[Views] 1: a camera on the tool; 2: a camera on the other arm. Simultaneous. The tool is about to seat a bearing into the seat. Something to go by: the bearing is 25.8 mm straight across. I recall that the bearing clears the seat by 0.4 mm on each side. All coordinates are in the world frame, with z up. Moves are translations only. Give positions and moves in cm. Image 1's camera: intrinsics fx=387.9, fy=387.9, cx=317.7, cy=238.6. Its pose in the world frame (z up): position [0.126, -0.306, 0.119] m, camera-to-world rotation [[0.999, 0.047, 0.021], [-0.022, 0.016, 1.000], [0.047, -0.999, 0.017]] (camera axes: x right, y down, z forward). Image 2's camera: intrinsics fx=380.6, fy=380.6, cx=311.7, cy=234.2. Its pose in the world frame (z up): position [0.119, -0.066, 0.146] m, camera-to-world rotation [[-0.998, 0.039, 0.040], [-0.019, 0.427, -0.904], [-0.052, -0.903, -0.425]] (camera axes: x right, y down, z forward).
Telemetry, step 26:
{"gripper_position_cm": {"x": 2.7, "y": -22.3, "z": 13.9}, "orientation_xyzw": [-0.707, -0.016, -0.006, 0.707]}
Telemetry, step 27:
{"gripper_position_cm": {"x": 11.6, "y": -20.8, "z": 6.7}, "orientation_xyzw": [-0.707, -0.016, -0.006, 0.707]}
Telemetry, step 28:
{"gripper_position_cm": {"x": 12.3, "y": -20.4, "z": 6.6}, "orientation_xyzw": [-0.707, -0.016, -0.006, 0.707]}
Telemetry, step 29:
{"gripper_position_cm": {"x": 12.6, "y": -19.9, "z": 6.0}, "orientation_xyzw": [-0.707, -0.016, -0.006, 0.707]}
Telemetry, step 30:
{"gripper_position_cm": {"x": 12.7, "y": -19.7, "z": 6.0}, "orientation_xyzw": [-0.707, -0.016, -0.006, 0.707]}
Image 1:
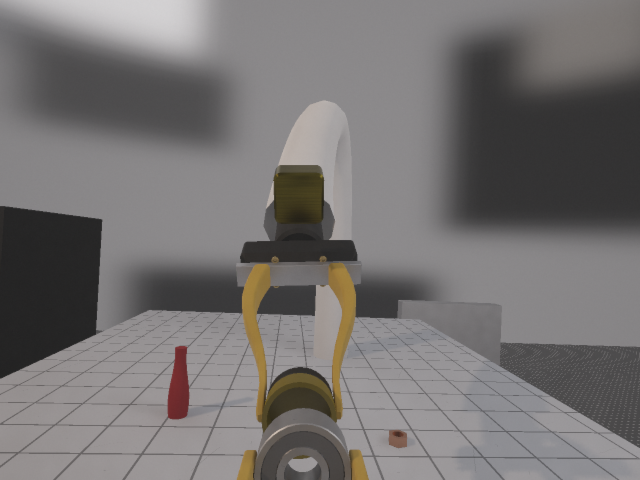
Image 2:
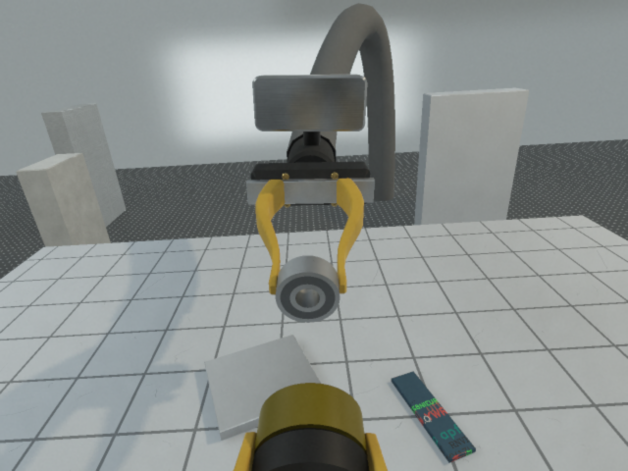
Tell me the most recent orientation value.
[-0.707, -0.016, -0.006, 0.707]
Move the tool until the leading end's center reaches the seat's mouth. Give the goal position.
{"x": 12.5, "y": -15.1, "z": 4.9}
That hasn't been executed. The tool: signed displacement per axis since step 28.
{"x": 0.4, "y": 0.7, "z": -0.6}
